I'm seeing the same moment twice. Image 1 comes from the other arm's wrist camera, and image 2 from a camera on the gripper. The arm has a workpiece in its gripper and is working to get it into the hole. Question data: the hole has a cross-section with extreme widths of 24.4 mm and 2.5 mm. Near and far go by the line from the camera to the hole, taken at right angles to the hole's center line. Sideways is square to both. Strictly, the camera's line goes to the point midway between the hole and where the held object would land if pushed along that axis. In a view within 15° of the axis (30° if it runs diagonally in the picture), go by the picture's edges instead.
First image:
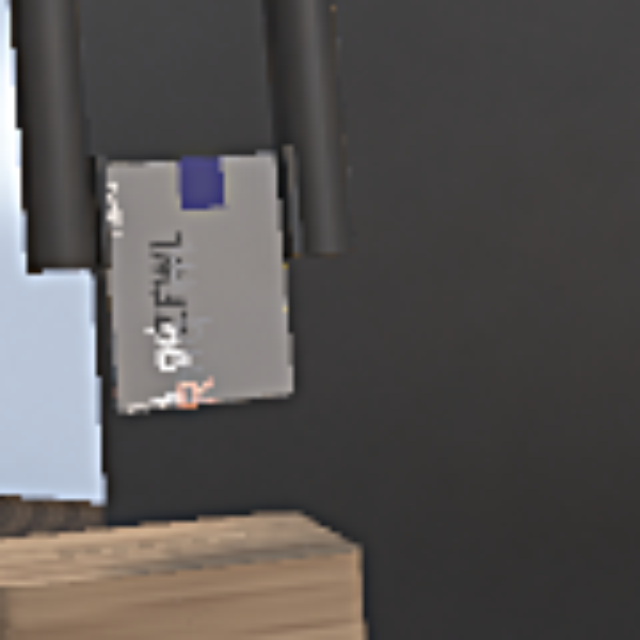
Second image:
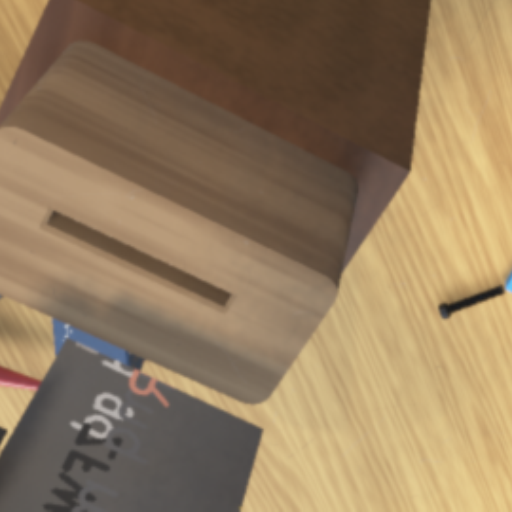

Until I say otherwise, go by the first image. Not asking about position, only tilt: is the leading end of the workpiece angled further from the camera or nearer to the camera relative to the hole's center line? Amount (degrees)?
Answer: 0°
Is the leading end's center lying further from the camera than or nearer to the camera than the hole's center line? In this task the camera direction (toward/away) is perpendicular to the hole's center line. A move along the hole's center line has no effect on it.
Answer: Further
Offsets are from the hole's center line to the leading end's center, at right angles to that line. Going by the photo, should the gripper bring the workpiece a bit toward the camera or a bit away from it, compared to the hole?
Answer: A bit toward the camera, 2.8 mm.
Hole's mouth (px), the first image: [151, 544]
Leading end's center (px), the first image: [205, 402]
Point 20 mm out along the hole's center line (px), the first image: [142, 390]
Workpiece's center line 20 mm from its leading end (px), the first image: [193, 250]
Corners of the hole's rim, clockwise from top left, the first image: [58, 550], [236, 533], [243, 537], [62, 555]
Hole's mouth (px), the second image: [139, 262]
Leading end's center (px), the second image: [164, 389]
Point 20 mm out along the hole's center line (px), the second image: [83, 375]
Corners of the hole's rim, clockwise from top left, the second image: [51, 212], [231, 296], [223, 309], [44, 226]
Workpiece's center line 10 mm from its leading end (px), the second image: [135, 457]
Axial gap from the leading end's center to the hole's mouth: 17.6 mm
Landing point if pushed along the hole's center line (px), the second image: [202, 288]
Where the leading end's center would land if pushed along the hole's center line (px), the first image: [212, 537]
